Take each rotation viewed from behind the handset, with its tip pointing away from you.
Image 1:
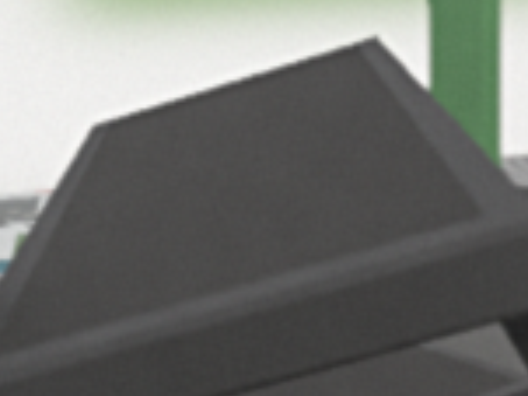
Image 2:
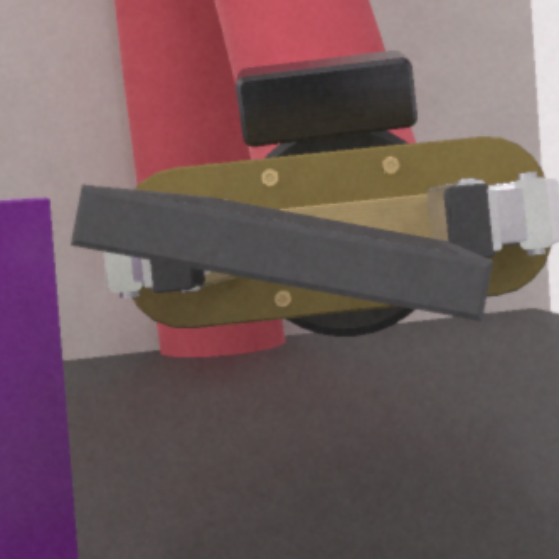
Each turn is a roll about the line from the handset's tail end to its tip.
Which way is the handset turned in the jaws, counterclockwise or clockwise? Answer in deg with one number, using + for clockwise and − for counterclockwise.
-17
